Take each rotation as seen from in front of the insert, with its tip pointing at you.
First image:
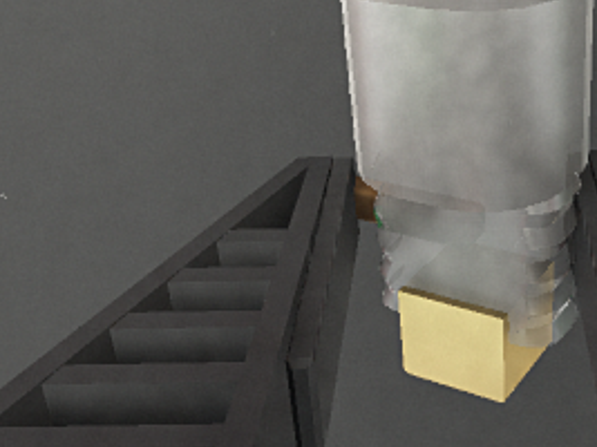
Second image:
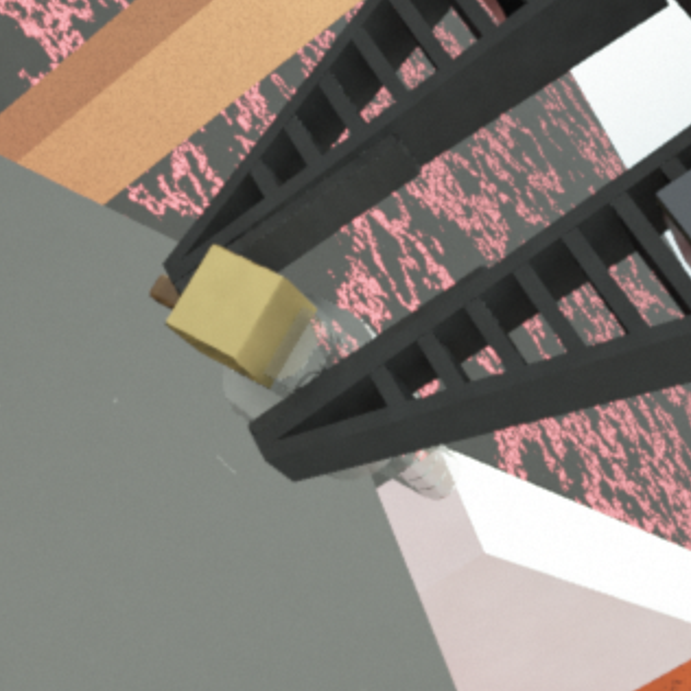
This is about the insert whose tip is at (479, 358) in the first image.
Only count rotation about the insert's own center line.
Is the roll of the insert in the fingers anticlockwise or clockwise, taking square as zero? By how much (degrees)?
anticlockwise, 29°
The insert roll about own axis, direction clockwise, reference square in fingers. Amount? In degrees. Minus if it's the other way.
-29
